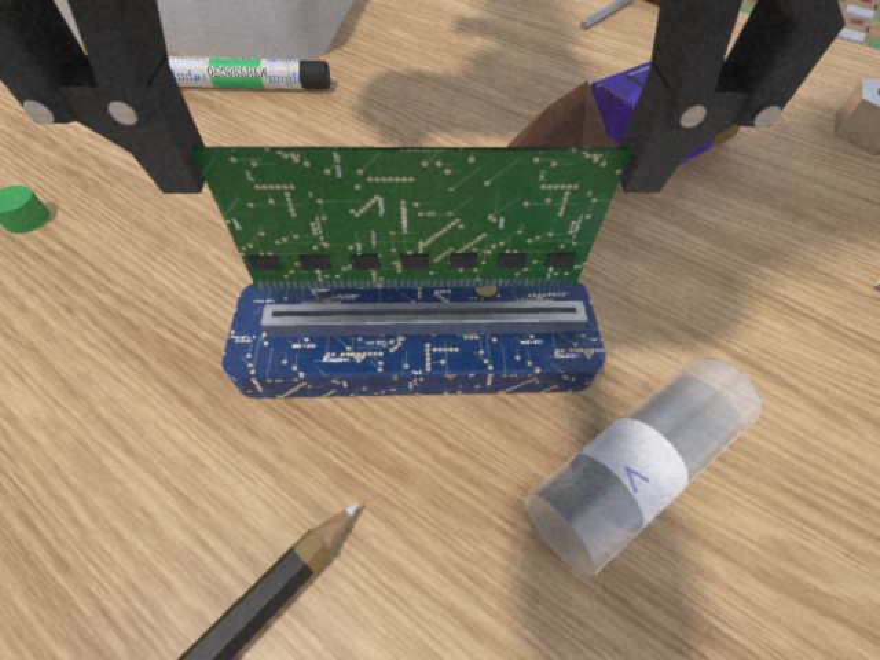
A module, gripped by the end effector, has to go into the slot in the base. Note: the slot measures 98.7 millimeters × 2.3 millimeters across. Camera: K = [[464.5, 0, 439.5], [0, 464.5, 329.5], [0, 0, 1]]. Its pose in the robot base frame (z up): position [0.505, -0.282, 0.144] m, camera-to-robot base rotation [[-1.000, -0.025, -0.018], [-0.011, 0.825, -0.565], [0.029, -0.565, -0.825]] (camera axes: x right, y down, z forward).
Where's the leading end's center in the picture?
(418, 286)
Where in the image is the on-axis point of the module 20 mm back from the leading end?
(417, 239)
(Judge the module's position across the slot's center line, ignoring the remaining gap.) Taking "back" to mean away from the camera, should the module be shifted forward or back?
forward
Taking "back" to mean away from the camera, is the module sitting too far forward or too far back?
too far back
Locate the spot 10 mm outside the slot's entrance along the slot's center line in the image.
(426, 292)
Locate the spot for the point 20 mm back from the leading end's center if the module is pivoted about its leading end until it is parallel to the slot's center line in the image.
(417, 239)
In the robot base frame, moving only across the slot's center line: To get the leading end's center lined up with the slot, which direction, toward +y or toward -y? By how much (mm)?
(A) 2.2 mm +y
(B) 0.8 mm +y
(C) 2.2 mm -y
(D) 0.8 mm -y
A
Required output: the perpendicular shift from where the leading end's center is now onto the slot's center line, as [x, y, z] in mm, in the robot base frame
[-2.6, 2.2, 0.0]
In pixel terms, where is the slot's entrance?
(426, 311)
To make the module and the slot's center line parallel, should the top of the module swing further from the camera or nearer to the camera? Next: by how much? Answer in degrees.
0 deg
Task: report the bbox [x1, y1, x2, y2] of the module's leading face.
[265, 282, 567, 290]
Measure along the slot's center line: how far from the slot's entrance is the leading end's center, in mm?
10.1 mm
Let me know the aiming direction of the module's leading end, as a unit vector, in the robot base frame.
[0.00, 0.00, -1.00]
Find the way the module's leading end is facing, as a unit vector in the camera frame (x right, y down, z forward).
[-0.03, 0.57, 0.82]
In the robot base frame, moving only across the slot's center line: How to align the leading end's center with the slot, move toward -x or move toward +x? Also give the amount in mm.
2.6 mm -x
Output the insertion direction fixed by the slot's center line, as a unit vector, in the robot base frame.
[0.00, 0.00, -1.00]
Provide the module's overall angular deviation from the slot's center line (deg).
0
